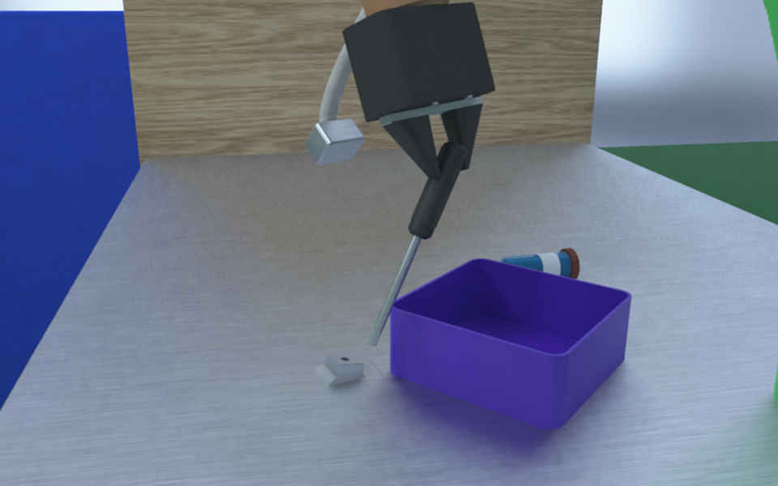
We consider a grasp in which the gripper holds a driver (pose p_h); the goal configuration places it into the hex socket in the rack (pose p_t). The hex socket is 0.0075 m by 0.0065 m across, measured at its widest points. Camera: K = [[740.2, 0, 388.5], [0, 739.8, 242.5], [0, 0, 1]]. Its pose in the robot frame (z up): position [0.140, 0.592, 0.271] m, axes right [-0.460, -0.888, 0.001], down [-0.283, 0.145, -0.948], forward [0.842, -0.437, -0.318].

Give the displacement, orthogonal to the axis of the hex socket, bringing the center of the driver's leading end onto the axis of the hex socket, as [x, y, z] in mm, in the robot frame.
[30.3, 2.1, 0.4]

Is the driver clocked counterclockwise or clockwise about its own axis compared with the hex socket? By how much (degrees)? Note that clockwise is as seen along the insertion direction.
Hard to tell from this view: somewhere between 18 deg clockwise and 30 deg counterclockwise. I'd look again from closer, or from another side.

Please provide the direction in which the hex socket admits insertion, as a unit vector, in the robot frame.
[0.00, 0.20, -0.98]

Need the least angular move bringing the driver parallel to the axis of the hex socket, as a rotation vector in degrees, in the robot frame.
[-15, -1, 0]

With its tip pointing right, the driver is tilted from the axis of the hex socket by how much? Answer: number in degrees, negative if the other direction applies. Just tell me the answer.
-13

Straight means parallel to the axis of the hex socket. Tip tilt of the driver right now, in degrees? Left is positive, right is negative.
+13°

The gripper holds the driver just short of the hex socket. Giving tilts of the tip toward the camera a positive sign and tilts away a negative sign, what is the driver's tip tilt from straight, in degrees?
+8°

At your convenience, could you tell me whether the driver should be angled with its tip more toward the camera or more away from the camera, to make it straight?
Away

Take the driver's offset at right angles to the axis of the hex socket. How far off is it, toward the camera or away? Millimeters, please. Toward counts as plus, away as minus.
+25.3 mm

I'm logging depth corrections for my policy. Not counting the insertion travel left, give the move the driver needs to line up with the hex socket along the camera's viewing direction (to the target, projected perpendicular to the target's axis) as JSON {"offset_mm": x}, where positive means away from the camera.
{"offset_mm": 25.3}
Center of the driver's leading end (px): (371, 344)
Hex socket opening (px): (345, 359)
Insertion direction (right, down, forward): [-0.18, 0.96, 0.22]
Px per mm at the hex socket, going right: 1.3
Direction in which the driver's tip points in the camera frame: [-0.39, 0.92, 0.08]
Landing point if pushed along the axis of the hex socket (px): (365, 376)
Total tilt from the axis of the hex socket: 15 deg
